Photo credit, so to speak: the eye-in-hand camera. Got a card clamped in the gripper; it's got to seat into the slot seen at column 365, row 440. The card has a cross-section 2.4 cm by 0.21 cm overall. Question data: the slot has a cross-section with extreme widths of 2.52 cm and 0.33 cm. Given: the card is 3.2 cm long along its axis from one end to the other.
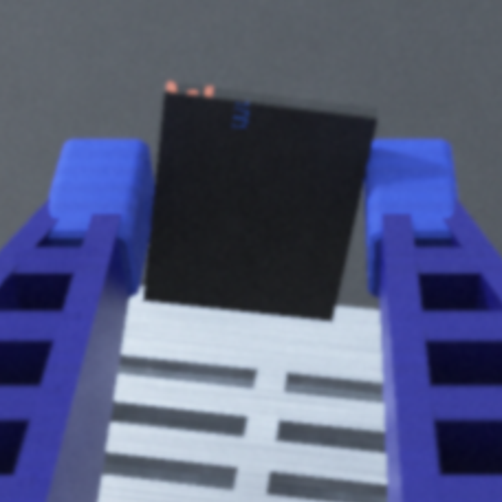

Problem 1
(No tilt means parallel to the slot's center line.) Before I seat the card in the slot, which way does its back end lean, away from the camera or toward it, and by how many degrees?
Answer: Away from the camera, by 7 degrees.
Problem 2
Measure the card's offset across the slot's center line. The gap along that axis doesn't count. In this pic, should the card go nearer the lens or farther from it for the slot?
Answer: Nearer
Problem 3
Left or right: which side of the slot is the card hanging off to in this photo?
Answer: left
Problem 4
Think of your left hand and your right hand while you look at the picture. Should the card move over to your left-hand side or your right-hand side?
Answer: It should move over to the right-hand side.
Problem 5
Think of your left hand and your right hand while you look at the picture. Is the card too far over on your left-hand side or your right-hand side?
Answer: It's too far over on the left-hand side.
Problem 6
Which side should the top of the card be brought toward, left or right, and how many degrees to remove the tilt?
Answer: Left, 9°
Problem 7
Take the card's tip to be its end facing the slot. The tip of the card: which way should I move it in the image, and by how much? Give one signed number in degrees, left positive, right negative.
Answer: -9°
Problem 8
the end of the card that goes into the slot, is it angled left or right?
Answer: left
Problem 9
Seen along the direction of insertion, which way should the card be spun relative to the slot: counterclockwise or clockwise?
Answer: It should be spun clockwise.
